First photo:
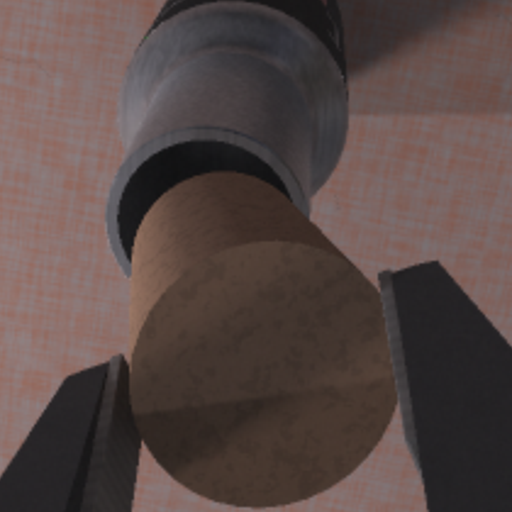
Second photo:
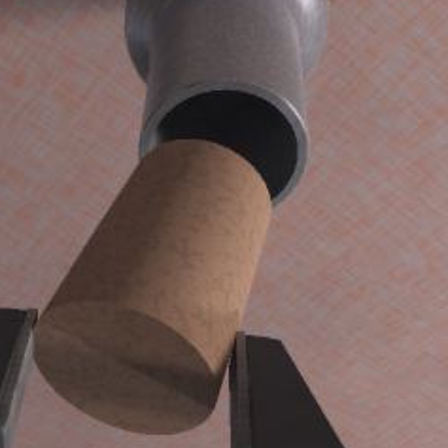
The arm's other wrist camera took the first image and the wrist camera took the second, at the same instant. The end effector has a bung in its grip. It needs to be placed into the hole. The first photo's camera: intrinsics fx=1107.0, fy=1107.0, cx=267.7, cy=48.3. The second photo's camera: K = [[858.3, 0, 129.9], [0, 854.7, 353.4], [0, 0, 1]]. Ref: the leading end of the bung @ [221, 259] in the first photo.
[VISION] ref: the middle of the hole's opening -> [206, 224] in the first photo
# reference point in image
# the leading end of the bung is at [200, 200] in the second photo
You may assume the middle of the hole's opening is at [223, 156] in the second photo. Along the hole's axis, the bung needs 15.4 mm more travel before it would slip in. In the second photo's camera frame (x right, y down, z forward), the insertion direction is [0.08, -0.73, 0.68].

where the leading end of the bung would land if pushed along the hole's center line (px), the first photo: [229, 217]
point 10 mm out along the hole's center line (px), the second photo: [222, 186]
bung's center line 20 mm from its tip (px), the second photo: [168, 270]

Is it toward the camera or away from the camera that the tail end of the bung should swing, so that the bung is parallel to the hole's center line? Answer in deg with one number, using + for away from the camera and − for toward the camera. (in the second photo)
-2.5
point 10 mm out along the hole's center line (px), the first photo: [200, 251]
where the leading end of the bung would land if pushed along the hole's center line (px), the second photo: [202, 154]

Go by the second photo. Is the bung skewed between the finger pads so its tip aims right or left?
right
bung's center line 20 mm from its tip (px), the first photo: [239, 303]

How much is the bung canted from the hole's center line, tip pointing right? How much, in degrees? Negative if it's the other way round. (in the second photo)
14.6

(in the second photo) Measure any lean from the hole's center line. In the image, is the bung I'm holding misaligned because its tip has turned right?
Yes
